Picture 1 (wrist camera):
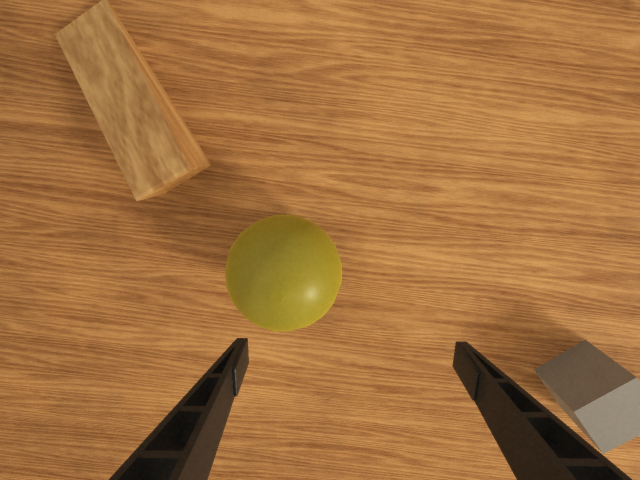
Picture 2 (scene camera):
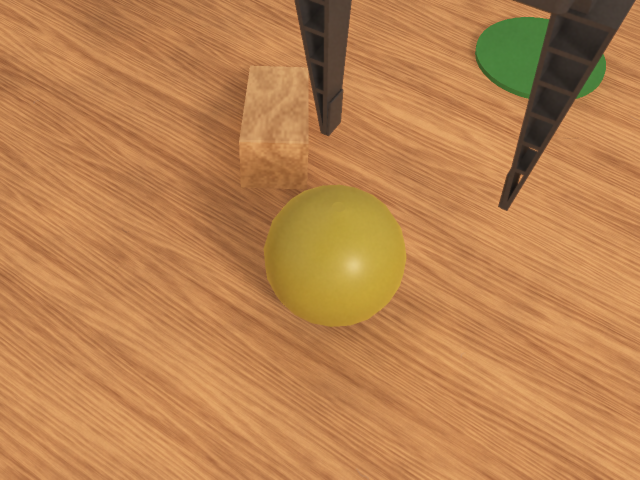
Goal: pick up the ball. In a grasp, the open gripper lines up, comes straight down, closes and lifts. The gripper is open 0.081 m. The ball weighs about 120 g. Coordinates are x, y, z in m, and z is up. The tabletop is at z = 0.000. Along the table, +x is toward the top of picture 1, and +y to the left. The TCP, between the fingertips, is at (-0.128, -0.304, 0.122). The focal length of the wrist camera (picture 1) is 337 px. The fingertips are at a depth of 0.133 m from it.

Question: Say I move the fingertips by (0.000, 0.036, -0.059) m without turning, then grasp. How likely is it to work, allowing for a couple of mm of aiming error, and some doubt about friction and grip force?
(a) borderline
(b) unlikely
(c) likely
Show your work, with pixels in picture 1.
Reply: Open fingertips: (208, 289) and (351, 291)
Their height above the table: 0.062 m
Way in: clear.
The fingers overlap it by 0.011 m from their tips.
They meet a corner or a slope.
That's too steep for friction to hold.
Answer: b

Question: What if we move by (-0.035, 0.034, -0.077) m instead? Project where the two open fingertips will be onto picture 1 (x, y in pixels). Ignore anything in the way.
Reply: (224, 328) and (349, 330)

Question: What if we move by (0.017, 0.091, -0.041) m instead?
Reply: (83, 272) and (244, 275)

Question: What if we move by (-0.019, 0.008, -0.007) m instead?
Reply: (237, 378) and (425, 381)

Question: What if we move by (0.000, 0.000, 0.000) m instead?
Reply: (248, 350) and (453, 353)

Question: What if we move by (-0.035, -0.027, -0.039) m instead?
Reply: (317, 365) and (469, 367)

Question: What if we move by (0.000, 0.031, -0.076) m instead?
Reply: (224, 278) and (356, 280)

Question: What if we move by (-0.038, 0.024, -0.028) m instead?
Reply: (217, 383) and (377, 386)
